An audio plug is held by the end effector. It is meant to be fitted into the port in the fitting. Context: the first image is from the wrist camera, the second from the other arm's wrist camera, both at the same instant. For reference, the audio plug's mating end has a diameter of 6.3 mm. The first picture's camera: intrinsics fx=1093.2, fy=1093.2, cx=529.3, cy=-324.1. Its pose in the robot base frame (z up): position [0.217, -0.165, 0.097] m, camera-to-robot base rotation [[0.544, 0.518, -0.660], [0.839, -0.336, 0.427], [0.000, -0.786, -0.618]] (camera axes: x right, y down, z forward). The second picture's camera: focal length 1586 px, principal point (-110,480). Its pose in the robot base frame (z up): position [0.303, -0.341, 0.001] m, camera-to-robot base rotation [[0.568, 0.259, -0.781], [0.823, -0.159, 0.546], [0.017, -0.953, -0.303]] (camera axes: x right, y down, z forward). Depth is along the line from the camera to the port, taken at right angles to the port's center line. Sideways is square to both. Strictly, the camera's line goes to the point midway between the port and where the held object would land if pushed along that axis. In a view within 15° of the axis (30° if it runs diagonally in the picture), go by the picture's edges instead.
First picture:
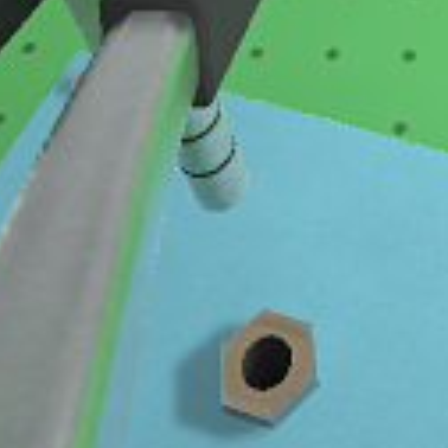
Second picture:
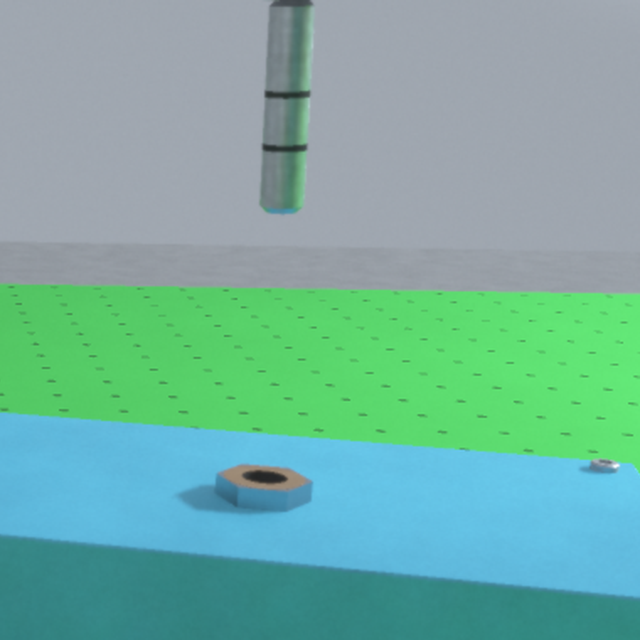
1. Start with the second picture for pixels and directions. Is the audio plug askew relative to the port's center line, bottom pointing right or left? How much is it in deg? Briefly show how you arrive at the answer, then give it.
Bottom at (281,211)
20 mm back along its center line: (288,71)
If it were straight, that would be at (294,71)
The difference has a component of 5.6 px left
At about 7.18 px/mm, that's 5.6 / 7.18 = 0.8 mm
Its upper end leans asin(0.8 / 20) = 2° that way, so its bottom points right
Answer: 2 degrees right
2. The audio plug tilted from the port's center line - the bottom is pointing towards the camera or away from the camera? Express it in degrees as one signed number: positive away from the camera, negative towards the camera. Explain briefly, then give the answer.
If it were straight, the audio plug would be seen about 82° from end-on
It's seen about 81° from end-on
Its upper end leans 82 - 81 = 1° towards the camera, so its bottom points away from the camera
Answer: 1
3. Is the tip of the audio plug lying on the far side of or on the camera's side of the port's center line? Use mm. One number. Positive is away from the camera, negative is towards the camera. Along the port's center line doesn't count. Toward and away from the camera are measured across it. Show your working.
The second picture: bottom at (281,211), port at (264,477)
The first picture: bottom at (224,188), port at (266,362)
Let g be the gap along the axis, d the offset away from the second picture's camera, and s the offset to the right in the second picture
s ≈ -1.1 mm
In the second picture it looks 39.1 mm out along the axis: 0.96 g + 0.29 d = 39.1
In the first picture it looks 2.3 mm across the axis (right is positive): 0.73 d + 0.68 s = 2.3
Solving: g = 39.5 mm, d = 4.2 mm
Answer: 4.2
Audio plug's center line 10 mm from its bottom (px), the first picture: (205,146)
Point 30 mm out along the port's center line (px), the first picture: (229,263)
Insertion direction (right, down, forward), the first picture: [0.00, 0.79, 0.62]
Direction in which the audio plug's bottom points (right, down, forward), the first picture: [0.04, 0.78, 0.63]
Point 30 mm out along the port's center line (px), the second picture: (282,281)
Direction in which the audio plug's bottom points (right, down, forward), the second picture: [0.03, 0.95, 0.32]
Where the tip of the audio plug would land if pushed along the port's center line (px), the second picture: (257,468)
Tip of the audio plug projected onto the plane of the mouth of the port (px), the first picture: (272,328)
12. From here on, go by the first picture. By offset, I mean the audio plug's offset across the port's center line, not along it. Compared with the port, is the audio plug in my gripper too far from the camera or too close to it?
It's too far from the camera.
